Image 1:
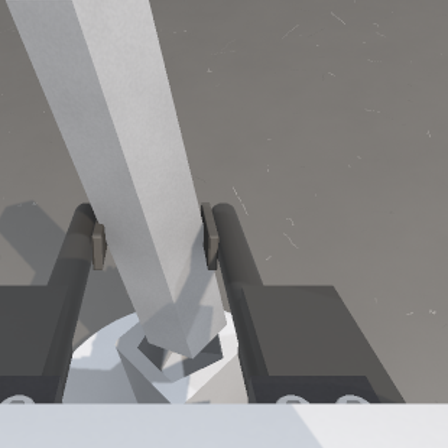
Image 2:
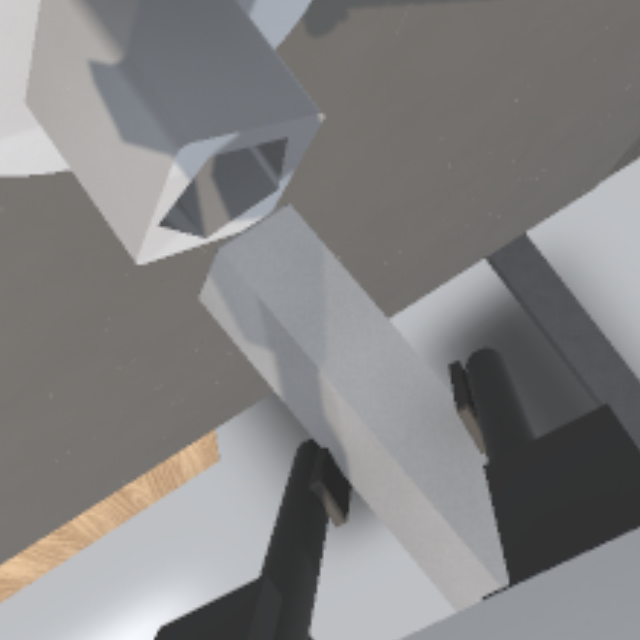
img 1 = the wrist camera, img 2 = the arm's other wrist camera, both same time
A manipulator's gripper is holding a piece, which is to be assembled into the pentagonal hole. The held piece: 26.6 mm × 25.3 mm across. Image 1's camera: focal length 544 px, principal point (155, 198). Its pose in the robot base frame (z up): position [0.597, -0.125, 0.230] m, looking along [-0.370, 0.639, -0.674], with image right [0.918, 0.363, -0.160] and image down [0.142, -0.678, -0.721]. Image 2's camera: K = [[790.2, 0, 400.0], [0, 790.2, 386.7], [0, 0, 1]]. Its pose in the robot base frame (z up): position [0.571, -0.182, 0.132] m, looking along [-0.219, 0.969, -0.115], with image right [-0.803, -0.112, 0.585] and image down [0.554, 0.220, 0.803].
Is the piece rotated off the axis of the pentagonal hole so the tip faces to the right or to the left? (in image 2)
left

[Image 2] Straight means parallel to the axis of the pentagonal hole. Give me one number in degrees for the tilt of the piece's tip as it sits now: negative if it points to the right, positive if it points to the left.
+4°

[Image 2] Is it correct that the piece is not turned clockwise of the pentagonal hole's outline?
Yes

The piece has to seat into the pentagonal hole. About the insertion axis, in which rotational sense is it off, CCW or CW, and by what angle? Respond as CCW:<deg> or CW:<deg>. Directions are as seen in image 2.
CCW:20

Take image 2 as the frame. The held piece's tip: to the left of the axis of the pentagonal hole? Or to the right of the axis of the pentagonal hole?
left

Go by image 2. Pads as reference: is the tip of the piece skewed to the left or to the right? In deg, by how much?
left, 13 degrees

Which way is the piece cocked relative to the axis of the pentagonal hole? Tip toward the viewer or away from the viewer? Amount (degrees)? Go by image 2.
toward, 1 degree

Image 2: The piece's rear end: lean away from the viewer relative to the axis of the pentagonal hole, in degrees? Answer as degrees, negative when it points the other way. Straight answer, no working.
1
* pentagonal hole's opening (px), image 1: (182, 340)
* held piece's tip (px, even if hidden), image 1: (186, 324)
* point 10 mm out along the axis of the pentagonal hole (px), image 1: (178, 324)
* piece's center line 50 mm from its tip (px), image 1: (152, 219)
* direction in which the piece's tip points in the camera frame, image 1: [0.23, 0.73, 0.64]
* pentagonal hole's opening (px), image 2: (229, 190)
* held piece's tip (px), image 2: (250, 250)
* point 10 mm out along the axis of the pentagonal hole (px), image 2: (256, 229)
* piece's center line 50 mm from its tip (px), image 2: (412, 443)
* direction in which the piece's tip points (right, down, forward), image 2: [-0.64, -0.76, 0.10]
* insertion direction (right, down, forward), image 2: [-0.58, -0.80, 0.11]
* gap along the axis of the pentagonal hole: 13.5 mm
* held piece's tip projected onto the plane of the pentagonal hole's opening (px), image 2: (212, 197)
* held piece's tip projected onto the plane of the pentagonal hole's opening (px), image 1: (190, 346)
